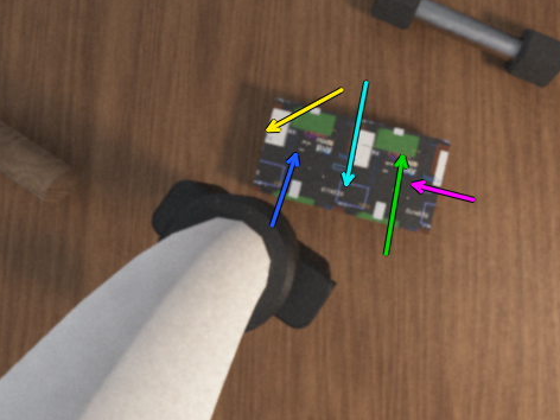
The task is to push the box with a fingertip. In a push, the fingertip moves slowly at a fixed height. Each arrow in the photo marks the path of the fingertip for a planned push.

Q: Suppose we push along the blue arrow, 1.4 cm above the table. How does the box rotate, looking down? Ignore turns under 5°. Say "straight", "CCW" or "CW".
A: CW
